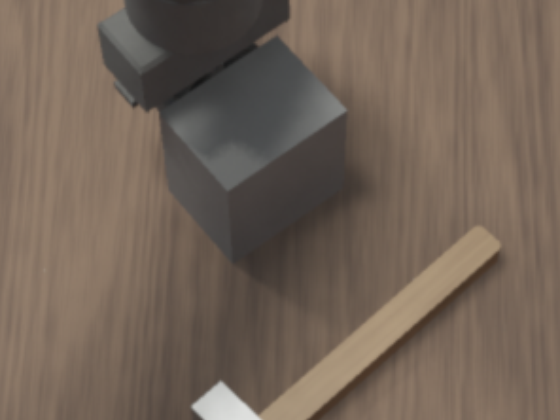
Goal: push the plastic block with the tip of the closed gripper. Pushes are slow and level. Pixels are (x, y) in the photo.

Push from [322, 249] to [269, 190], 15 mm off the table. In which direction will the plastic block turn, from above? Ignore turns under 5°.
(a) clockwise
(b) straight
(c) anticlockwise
b
